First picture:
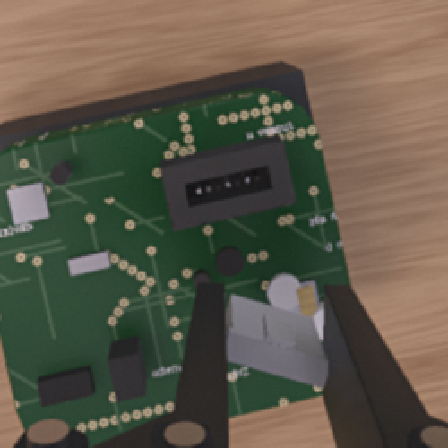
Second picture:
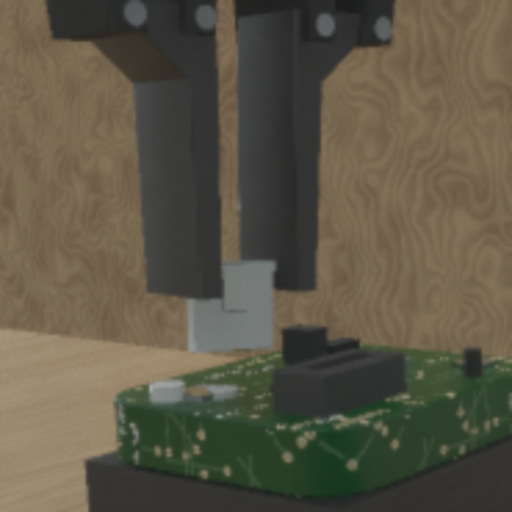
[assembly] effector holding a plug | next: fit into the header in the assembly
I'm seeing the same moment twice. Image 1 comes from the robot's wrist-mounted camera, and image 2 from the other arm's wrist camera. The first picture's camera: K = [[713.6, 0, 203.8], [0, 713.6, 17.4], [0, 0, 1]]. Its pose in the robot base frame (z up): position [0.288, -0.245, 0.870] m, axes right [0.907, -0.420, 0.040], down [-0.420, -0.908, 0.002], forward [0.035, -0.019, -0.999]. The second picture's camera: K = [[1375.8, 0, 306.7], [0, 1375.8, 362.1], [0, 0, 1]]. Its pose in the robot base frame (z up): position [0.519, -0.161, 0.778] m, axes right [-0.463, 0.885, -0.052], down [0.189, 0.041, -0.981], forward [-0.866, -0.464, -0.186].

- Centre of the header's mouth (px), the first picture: (228, 186)
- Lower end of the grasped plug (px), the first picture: (269, 316)
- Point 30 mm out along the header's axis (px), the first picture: (242, 231)
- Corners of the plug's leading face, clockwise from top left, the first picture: (231, 293), (313, 317), (307, 338), (225, 315)
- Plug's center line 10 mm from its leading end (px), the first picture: (272, 339)
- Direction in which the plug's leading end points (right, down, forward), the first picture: [0.02, -0.01, 1.00]
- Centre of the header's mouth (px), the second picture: (339, 361)
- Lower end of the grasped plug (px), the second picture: (230, 349)
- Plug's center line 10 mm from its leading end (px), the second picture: (229, 301)
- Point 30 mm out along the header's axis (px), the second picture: (332, 207)
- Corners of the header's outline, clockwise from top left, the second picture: (301, 367), (357, 352), (376, 354), (320, 369)
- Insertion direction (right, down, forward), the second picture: [0.05, 0.98, 0.19]
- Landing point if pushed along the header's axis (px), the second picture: (231, 352)
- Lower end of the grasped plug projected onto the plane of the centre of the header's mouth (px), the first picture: (268, 314)

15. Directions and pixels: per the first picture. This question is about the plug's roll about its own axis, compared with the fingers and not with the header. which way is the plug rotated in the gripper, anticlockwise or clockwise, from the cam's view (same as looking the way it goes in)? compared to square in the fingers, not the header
clockwise

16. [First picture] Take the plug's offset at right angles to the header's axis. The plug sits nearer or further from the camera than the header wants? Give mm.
Further, 27.1 mm.

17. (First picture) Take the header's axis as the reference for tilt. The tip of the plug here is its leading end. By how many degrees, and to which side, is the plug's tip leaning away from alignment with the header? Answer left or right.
3 degrees, right

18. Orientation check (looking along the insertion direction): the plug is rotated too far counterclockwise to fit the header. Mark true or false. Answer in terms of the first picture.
False

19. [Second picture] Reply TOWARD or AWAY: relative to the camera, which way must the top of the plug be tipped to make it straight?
TOWARD
